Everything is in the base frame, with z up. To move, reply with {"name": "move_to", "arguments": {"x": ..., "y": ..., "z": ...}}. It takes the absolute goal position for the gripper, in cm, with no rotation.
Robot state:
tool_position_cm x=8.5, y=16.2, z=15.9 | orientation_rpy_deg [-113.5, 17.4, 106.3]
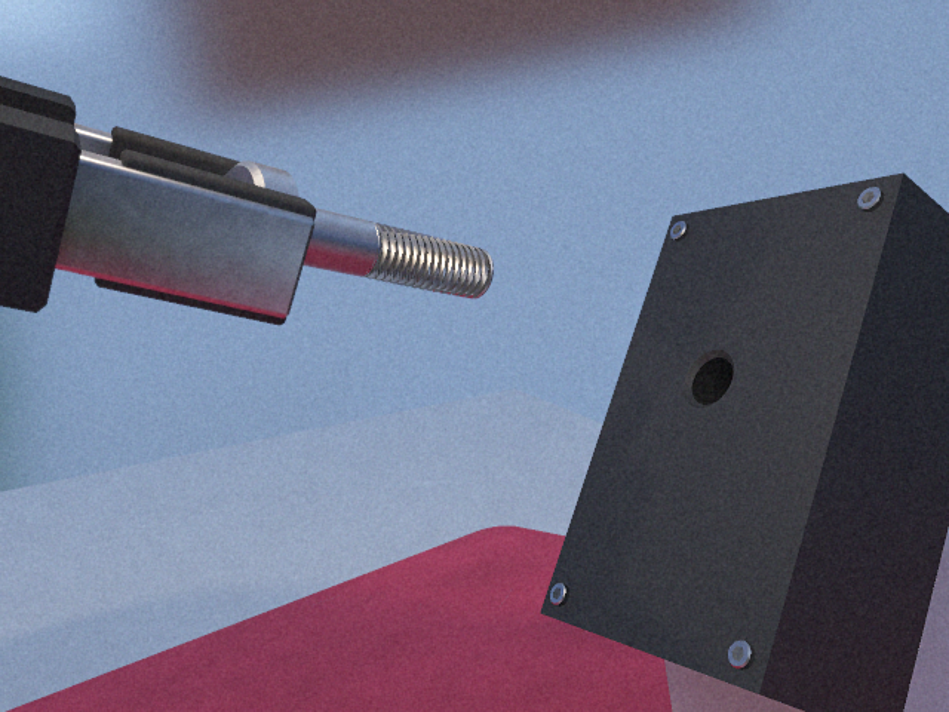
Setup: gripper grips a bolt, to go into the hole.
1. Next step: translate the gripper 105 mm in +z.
{"name": "move_to", "arguments": {"x": 8.5, "y": 16.2, "z": 26.4}}
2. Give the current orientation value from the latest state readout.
[-113.5, 17.4, 106.3]
